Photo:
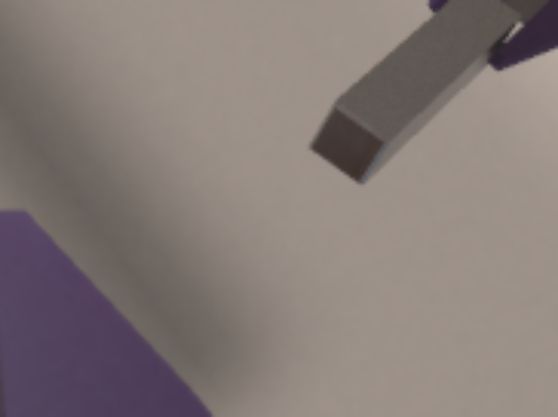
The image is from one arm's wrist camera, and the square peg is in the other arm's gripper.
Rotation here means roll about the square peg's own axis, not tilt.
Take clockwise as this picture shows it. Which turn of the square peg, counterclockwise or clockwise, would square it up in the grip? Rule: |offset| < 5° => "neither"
clockwise
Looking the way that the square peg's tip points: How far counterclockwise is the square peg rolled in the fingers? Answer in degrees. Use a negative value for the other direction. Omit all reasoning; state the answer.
-11
